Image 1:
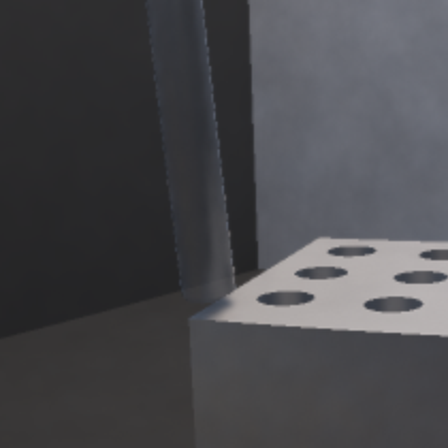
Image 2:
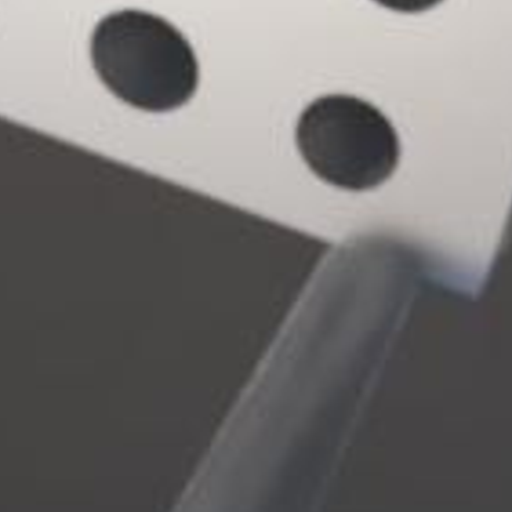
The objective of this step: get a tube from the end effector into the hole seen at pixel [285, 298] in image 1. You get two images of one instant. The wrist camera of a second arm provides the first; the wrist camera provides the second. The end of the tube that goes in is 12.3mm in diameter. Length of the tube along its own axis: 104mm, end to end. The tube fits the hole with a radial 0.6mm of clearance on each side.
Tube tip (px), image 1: (209,295)
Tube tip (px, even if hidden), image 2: (372,271)

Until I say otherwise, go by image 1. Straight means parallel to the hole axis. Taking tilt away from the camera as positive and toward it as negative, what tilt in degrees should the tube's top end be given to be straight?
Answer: +3°

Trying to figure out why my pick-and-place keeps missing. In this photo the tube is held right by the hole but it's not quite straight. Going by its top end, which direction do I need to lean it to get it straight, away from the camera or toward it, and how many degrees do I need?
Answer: Away from the camera, 3°
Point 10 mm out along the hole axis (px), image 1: (284,256)
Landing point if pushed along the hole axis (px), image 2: (375,266)
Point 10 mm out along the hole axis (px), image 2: (321,169)
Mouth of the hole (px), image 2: (347,143)

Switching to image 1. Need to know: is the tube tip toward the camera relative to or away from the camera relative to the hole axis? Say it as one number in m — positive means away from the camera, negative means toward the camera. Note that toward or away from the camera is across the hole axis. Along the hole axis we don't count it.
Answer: -0.0011

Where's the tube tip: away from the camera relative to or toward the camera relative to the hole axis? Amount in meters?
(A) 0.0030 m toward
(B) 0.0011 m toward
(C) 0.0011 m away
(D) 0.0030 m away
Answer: B
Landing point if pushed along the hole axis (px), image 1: (209,302)
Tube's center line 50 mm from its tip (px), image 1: (183,79)

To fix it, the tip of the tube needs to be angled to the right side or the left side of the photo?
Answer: It needs to be angled to the left side.

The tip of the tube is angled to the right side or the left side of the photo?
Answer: It is angled to the right side.
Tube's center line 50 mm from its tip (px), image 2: (254,498)

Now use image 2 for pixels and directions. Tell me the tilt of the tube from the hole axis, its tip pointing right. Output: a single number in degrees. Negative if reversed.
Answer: -2

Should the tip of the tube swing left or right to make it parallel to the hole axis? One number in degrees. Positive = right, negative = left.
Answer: +2
